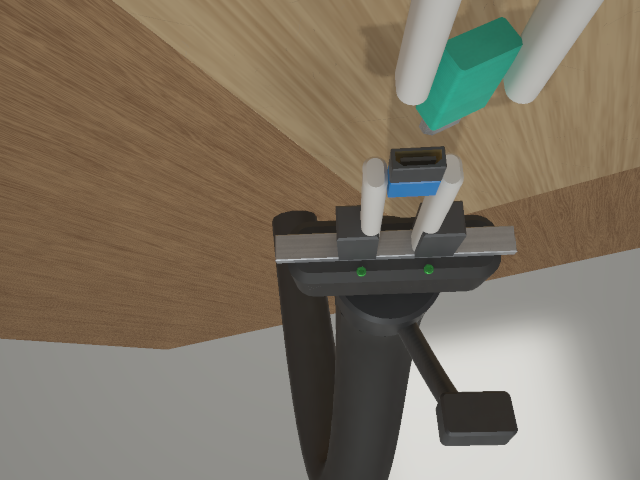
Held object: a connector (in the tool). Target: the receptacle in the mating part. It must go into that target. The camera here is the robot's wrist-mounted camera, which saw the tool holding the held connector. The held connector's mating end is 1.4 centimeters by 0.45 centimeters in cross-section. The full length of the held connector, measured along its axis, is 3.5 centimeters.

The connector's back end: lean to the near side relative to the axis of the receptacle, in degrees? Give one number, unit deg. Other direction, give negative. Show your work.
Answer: Tip at (441, 123)
30 mm back along its center line: (475, 58)
If it were straight, that would be at (461, 61)
The difference has a component of 6.9 px to the far side
At about 3.39 px/mm, that's 6.9 / 3.39 = 2.0 mm
Its back end leans asin(2.0 / 30) = 4° that way, so its tip points to the near side
So: -4
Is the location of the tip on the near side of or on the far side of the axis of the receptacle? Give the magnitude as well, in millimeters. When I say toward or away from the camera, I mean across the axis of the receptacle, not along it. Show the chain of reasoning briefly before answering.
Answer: Tip at (441, 123), receptacle at (418, 157)
Gap along the axis ≈ 6.9 mm
Pushed straight in, it lands at (437, 135)
Its miss has a component of 26.6 px to the far side
Scale that way ≈ 2.82 px/mm
Offset = 26.6 / 2.82 = 9.4 mm
So: 9.4 mm to the far side
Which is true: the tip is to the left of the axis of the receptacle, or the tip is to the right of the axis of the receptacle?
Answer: Right
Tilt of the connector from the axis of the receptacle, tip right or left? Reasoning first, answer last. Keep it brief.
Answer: Tip at (441, 123)
30 mm back along its center line: (475, 58)
If it were straight, that would be at (461, 61)
The difference has a component of 12.8 px right
At about 4.06 px/mm, that's 12.8 / 4.06 = 3.2 mm
Its back end leans asin(3.2 / 30) = 6° that way, so its tip points left
So: Left
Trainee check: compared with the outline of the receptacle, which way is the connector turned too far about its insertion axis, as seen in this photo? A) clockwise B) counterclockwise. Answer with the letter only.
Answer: B
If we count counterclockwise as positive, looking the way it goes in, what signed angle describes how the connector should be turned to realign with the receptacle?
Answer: -27°
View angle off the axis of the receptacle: 28°
